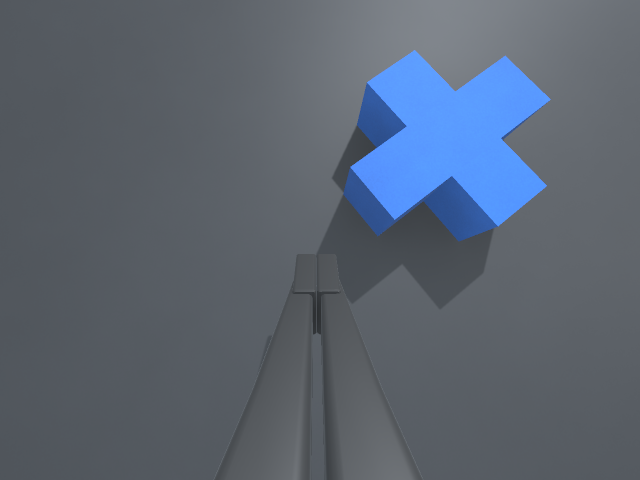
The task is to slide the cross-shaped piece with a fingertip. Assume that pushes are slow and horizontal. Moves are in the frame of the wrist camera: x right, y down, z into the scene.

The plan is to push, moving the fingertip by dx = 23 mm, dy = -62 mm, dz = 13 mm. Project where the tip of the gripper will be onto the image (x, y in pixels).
[369, 127]

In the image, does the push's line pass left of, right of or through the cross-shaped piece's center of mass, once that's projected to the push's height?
Left of it

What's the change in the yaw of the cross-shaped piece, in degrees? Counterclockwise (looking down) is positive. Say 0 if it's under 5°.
-30
